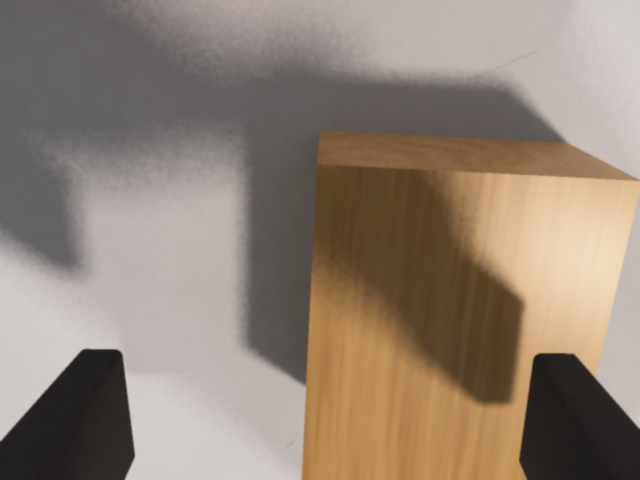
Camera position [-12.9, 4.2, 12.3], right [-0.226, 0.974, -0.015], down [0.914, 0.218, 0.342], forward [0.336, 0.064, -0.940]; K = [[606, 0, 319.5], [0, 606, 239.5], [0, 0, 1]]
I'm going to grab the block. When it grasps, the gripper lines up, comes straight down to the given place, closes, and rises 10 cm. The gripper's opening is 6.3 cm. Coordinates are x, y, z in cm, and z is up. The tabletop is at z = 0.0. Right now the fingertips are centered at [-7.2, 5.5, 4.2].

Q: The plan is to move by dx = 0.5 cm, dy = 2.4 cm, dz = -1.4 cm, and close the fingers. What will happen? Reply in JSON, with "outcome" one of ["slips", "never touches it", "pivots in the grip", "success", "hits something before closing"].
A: {"outcome": "success"}

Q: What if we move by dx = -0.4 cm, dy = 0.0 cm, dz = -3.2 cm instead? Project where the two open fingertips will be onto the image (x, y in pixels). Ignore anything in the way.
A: [179, 299] and [484, 301]

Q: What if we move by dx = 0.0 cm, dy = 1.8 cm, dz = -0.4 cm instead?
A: [241, 415] and [620, 419]
